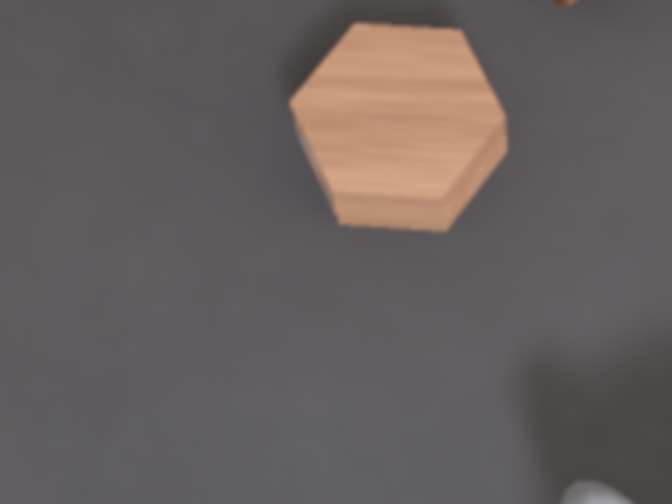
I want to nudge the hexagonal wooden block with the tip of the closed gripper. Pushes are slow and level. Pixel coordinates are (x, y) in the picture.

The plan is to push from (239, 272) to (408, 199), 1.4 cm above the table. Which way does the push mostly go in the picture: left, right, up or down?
right

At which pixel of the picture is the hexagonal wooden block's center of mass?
(400, 126)

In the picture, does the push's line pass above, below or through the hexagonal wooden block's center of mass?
Below it

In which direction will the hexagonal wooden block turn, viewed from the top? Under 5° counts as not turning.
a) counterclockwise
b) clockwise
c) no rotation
a
